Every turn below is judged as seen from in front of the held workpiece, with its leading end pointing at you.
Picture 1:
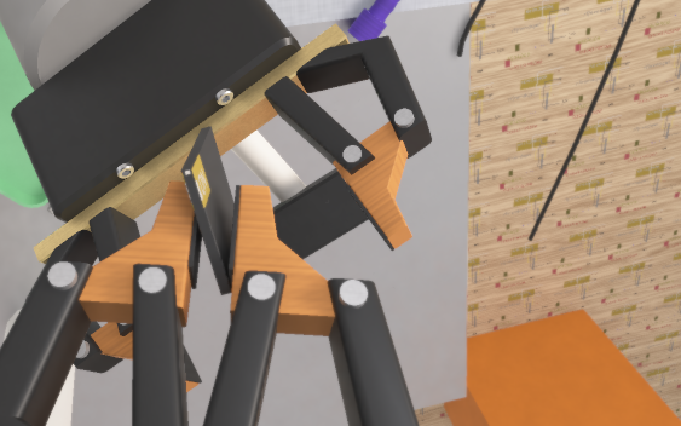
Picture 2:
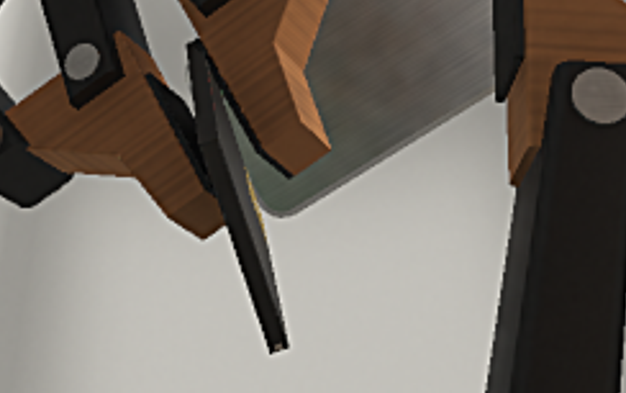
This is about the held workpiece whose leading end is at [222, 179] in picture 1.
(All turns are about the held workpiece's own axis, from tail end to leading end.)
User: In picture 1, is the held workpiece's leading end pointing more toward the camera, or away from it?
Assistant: Away

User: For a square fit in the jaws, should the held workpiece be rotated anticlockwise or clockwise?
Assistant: Anticlockwise

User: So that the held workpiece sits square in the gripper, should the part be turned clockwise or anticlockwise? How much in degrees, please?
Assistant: Anticlockwise, 18°
